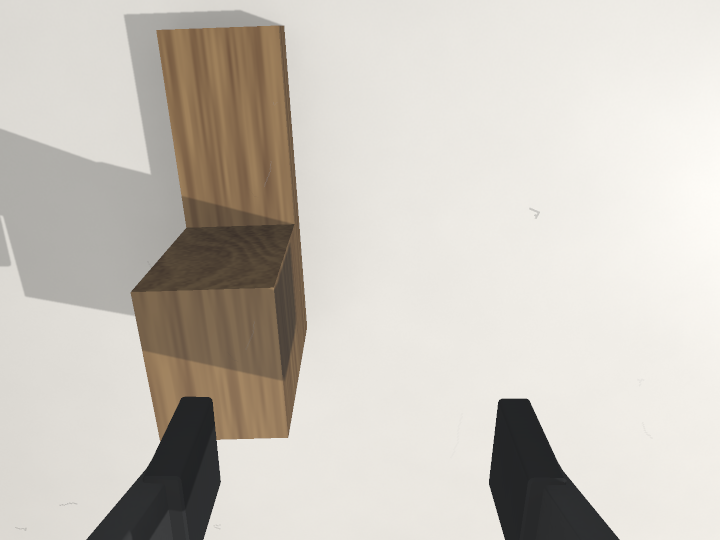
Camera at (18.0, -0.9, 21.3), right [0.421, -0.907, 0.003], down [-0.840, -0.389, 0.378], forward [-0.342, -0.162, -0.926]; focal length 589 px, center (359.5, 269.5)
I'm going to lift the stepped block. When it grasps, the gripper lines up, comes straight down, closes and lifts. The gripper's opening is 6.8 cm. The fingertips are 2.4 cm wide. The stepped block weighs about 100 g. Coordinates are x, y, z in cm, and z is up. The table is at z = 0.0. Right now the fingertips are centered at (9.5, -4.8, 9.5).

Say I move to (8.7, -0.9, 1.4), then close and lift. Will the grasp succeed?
Yes

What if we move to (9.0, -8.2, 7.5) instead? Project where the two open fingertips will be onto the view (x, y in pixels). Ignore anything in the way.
(336, 449) and (571, 451)
